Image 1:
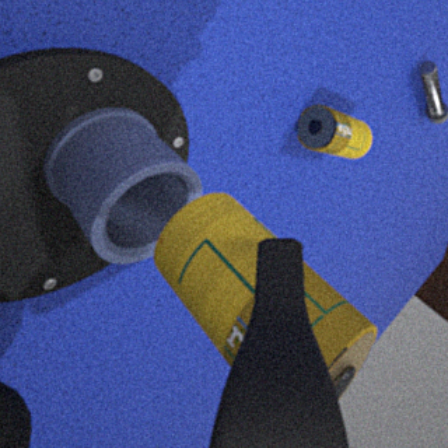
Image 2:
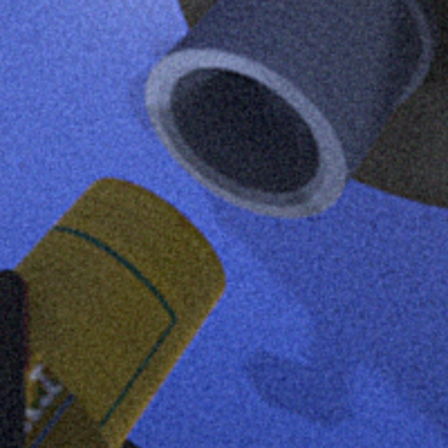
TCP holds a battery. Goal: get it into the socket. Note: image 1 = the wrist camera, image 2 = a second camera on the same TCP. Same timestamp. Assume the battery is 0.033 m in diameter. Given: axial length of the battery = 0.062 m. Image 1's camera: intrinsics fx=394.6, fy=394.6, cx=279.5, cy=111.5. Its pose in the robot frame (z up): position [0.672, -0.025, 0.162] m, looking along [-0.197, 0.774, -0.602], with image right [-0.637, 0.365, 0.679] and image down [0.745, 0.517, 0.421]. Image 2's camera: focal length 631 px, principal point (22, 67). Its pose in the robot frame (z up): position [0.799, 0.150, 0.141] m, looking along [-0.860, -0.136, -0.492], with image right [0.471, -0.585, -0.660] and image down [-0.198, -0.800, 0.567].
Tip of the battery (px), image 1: (198, 233)
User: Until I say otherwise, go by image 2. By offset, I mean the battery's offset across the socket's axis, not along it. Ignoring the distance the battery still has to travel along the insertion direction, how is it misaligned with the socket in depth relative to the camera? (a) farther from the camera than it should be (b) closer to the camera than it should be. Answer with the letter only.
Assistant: a
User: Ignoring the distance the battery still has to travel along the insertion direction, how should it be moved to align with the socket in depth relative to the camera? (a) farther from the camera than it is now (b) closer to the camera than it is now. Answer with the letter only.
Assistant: b
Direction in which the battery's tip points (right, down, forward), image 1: [-0.68, -0.42, 0.60]
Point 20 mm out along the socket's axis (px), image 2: (183, 201)
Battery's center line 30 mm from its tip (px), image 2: (60, 355)
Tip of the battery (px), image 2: (153, 238)
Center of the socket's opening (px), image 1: (152, 214)
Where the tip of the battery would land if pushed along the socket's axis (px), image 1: (160, 192)
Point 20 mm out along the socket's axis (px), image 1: (180, 247)
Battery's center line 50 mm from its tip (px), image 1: (304, 349)
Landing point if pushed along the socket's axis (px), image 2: (216, 158)
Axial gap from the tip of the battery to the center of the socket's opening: 25.5 mm
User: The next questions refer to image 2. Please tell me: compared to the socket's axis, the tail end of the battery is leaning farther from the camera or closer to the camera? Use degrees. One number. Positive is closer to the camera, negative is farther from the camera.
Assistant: -0.3
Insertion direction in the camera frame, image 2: [0.66, -0.57, 0.49]
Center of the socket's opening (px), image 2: (234, 138)
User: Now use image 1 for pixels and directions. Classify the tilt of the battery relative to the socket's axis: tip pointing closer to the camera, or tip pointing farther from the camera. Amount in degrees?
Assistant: Farther, 0.2°
